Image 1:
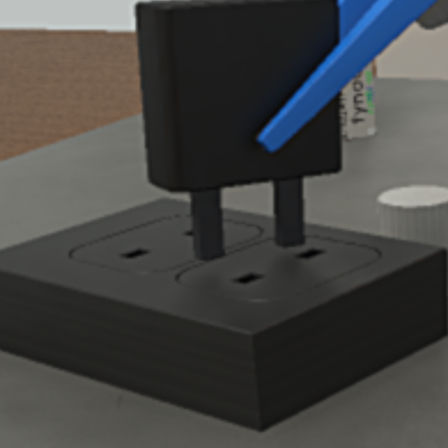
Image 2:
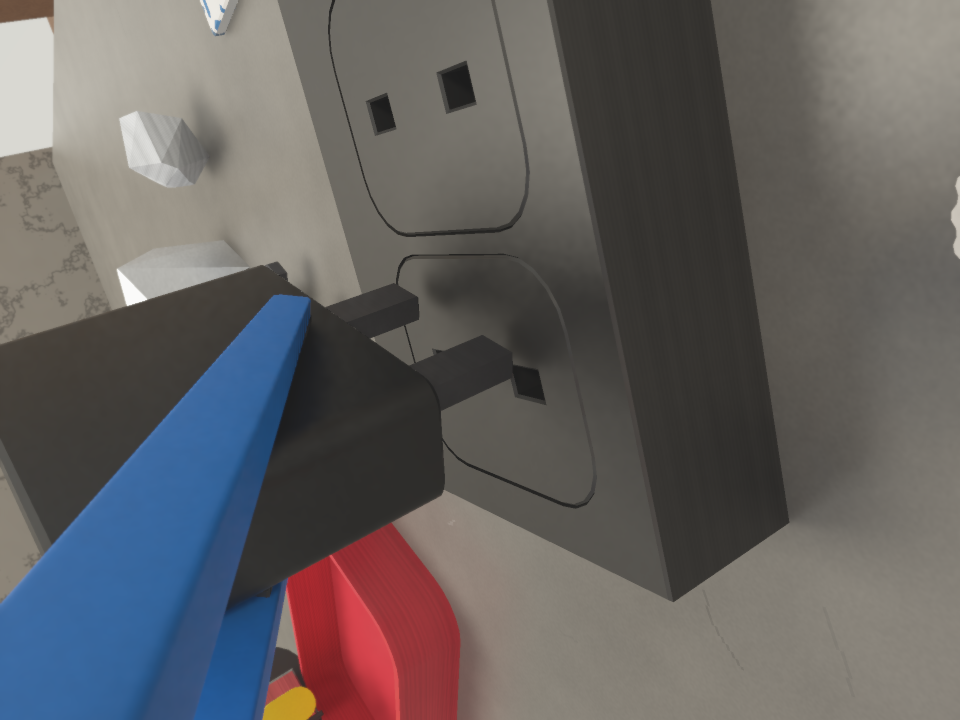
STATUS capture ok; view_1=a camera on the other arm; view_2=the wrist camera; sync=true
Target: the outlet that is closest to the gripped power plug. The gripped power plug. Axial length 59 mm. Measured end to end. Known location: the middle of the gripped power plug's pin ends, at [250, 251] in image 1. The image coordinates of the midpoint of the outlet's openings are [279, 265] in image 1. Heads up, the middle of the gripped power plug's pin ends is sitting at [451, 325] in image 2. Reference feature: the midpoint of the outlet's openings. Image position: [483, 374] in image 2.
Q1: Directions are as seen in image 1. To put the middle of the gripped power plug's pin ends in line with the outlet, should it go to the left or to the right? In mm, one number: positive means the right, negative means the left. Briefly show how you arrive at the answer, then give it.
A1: Tip at [250, 251], outlet at [279, 265]
Gap along the axis ≈ 2.5 mm
Pushed straight in, it lands at [251, 261]
Its miss has a component of 27.9 px to the left
Scale that way ≈ 4.12 px/mm
Offset = 27.9 / 4.12 = 6.8 mm
Answer: +6.8

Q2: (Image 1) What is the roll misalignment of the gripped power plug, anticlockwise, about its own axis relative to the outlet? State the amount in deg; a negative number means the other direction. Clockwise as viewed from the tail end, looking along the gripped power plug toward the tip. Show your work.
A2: Across its tip, its midline runs from [197, 259] to [301, 243]
Matched to the outlet, that would run from [208, 263] to [289, 240]
So it's rolled about 19° clockwise
Answer: -19

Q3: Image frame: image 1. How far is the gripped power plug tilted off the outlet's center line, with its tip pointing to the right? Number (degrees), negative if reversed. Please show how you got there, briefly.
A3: Tip at [250, 251]
50 mm back along its center line: [240, 37]
If it were straight, that would be at [230, 39]
The difference has a component of 9.6 px to the right
At about 4.39 px/mm, that's 9.6 / 4.39 = 2.2 mm
Its tail end leans asin(2.2 / 50) = 3° that way, so its tip points to the left
Answer: -3

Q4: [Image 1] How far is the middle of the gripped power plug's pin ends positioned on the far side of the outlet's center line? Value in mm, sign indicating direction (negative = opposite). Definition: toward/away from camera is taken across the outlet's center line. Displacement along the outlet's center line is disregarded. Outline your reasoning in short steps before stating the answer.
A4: Image 1: tip at [250, 251], outlet at [279, 265]
Image 2: tip at [451, 325], outlet at [483, 374]
Let g be the gap along the axis, d the offset away from image 1's camera, and s the offset to the right in image 1
s ≈ -6.8 mm
In image 1 it looks 3.9 mm out along the axis: 0.95 g + 0.3 d = 3.9
In image 2 it looks 1.5 mm out along the axis: 0.88 g - 0.42 d - 0.2 s = 1.5
Solving: g = 2.5 mm, d = 5.0 mm
Answer: +5.0

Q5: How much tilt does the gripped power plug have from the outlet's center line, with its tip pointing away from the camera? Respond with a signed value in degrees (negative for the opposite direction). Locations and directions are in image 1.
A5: -3

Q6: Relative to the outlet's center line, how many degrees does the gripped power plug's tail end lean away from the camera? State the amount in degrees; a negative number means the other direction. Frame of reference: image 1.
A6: +3
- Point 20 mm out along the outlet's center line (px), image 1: [273, 184]
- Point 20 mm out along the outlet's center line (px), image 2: [365, 424]
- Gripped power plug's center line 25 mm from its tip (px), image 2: [297, 387]
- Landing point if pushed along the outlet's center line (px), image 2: [466, 320]
